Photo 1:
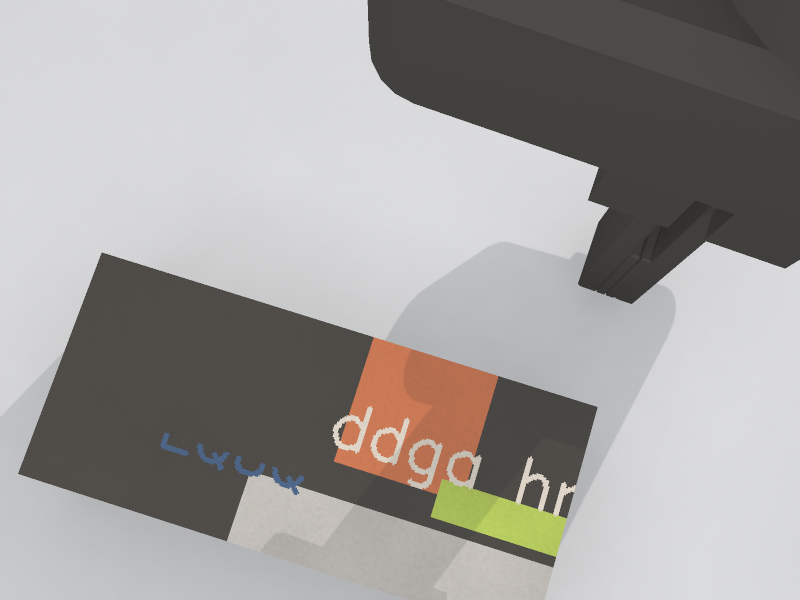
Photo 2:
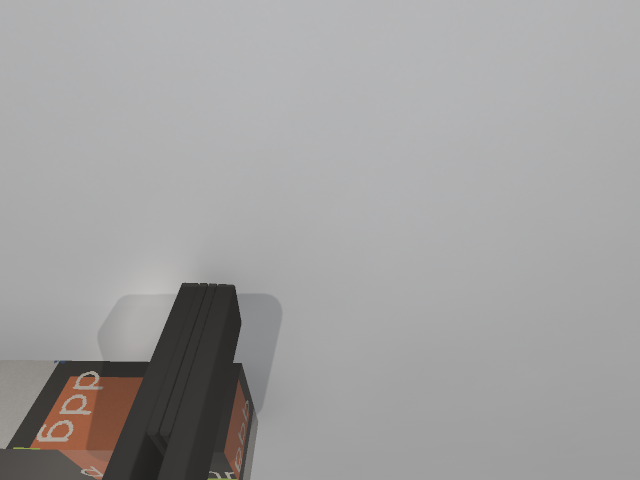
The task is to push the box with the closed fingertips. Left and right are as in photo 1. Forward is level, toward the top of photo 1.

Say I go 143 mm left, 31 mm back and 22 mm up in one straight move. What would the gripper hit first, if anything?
The box
